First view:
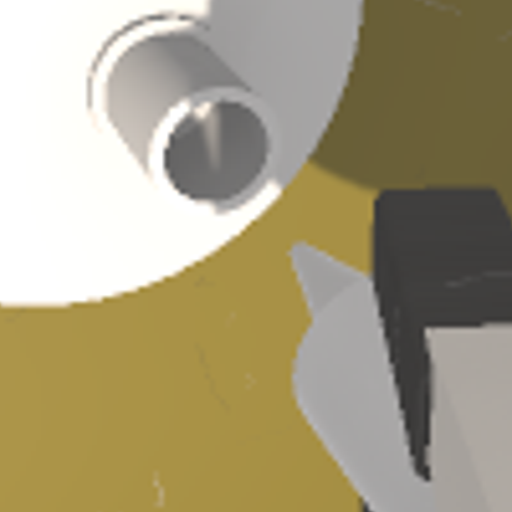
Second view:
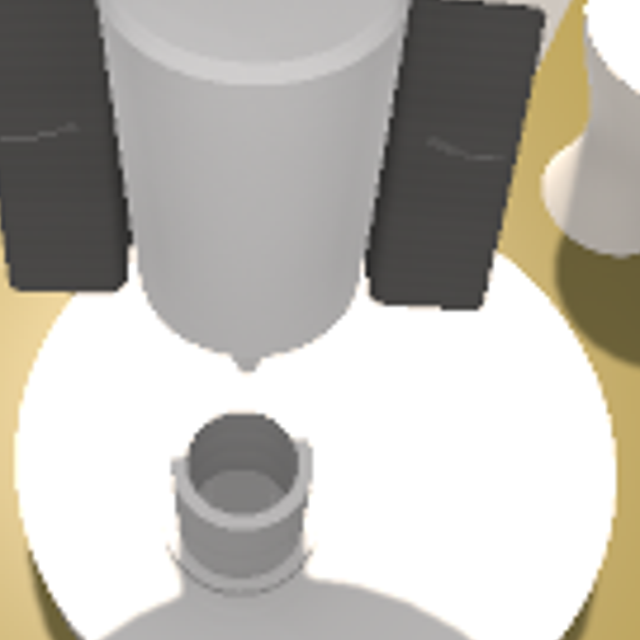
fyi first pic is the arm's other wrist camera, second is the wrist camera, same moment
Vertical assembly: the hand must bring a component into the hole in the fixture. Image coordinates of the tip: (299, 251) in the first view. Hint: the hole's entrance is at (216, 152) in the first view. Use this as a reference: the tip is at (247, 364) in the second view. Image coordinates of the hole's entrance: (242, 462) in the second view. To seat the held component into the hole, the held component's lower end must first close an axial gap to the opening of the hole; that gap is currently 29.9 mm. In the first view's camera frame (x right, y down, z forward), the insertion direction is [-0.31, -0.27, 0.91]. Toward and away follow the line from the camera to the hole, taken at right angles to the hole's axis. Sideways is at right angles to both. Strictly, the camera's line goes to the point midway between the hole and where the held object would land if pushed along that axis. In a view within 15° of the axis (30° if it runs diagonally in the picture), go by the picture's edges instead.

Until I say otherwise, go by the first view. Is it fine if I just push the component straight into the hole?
Yes. It's lined up and straight, so push it straight in.
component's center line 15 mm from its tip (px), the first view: (353, 314)
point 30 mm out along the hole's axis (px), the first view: (302, 252)
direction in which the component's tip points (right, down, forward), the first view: [-0.31, -0.27, 0.91]
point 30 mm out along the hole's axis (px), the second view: (246, 366)
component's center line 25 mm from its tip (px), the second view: (249, 251)
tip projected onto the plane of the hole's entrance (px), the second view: (243, 460)
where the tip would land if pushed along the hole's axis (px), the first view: (214, 151)
